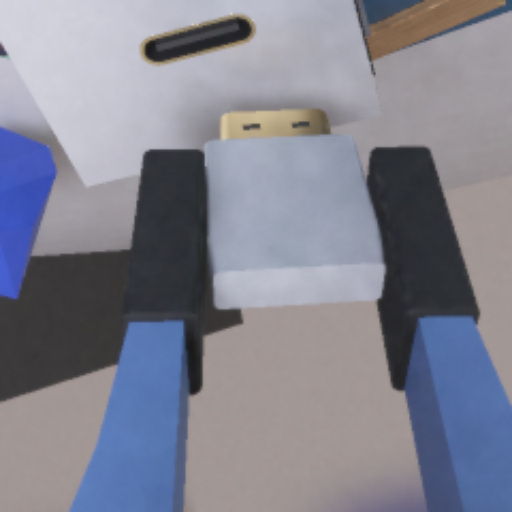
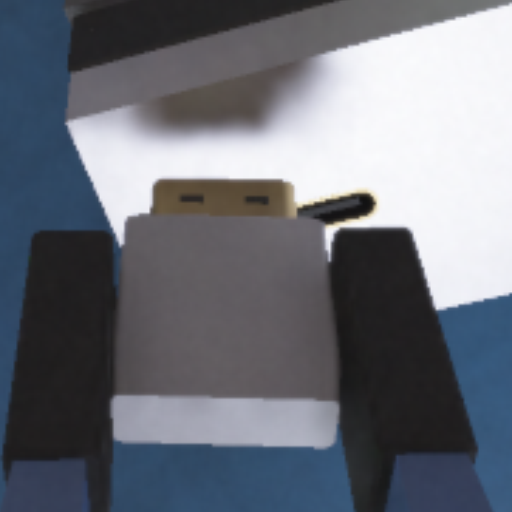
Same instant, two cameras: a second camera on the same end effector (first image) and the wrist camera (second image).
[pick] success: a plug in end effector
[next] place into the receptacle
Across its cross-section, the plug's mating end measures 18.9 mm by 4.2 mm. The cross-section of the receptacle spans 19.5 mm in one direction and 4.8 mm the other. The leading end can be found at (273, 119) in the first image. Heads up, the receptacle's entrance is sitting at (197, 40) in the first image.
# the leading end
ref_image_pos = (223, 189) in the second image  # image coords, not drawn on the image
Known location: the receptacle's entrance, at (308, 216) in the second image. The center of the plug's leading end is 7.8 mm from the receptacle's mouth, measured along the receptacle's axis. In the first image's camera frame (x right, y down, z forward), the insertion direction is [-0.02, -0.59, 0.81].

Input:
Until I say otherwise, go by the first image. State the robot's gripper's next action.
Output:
Swing the plug's tail end 3° to the left, pivoting on its leading end. Twist it 17° anticlockwise, as seen from its tail end. Move the plug 13 mm to the left and 11 mm nearer to the camera. Then slide it straight in.
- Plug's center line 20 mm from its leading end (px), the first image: (285, 198)
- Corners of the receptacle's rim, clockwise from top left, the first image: (140, 42), (246, 14), (254, 37), (150, 64)
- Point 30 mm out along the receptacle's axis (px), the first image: (189, 154)
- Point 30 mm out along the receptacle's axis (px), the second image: (338, 377)
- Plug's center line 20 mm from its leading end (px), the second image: (224, 299)
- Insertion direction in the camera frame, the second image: [-0.02, -0.59, 0.80]
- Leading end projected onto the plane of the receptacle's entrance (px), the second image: (220, 153)
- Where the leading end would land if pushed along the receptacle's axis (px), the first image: (271, 92)
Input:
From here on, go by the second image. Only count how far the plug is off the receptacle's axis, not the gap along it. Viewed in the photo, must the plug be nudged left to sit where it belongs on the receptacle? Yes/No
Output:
No
